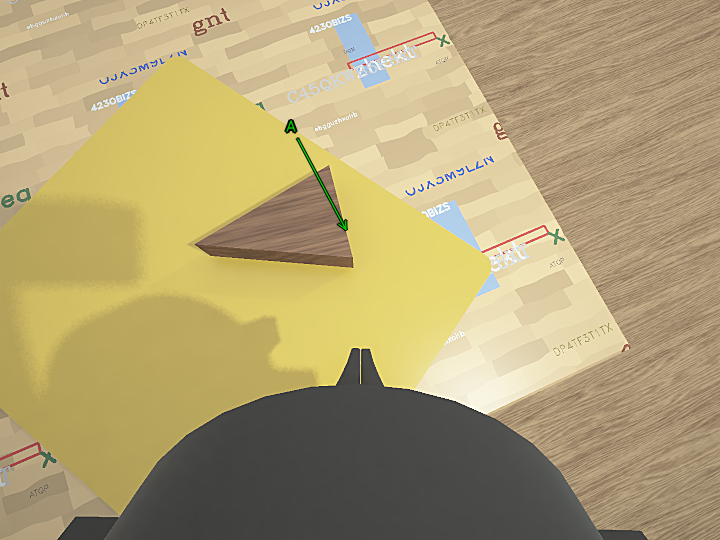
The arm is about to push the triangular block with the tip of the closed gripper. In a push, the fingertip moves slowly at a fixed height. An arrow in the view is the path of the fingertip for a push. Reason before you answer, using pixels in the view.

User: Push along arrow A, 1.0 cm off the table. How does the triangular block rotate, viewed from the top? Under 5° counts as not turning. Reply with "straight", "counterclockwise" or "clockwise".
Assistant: Center of mass: [295, 228]
Path: [297, 138] to [345, 229]
Looking along the push, its line passes 2.9 cm left of the center of mass.
Pushing on the left turns it clockwise.
Answer: clockwise
